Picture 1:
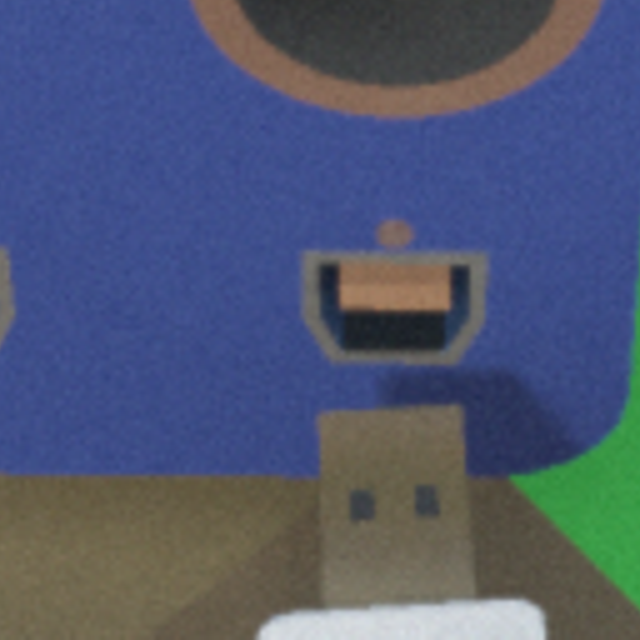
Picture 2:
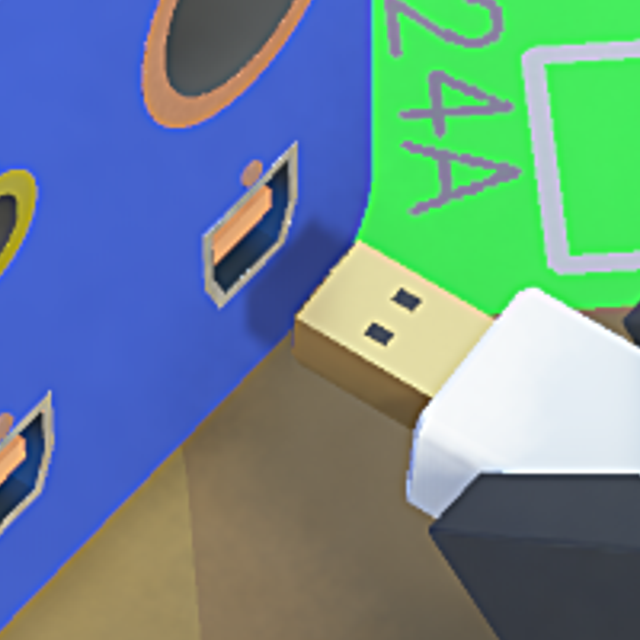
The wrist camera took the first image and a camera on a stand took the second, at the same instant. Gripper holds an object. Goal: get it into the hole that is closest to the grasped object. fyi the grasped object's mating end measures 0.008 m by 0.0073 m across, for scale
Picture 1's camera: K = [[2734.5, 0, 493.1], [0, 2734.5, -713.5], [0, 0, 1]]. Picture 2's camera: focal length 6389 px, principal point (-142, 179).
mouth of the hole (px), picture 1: (394, 308)
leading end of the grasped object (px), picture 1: (389, 440)
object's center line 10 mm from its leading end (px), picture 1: (398, 614)
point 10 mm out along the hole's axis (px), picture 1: (389, 462)
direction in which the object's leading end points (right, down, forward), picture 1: [-0.08, -0.61, 0.79]
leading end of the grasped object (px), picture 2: (320, 306)
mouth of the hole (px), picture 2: (250, 232)
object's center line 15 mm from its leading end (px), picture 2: (501, 412)
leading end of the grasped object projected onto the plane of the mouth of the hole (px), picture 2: (250, 263)
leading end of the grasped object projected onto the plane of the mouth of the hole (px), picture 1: (392, 346)
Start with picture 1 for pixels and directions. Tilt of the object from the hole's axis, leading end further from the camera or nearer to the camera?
nearer
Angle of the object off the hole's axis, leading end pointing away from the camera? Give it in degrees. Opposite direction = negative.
-5
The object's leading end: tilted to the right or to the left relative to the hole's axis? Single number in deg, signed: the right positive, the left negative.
-4
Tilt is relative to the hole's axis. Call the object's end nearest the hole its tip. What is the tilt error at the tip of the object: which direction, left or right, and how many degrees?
Left, 4°
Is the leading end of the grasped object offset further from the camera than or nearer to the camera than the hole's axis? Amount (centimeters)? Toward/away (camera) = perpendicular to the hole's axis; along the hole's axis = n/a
further, 0.35 cm
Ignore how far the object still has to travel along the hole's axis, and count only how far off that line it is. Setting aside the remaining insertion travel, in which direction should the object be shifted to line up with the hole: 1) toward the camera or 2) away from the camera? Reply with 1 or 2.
1
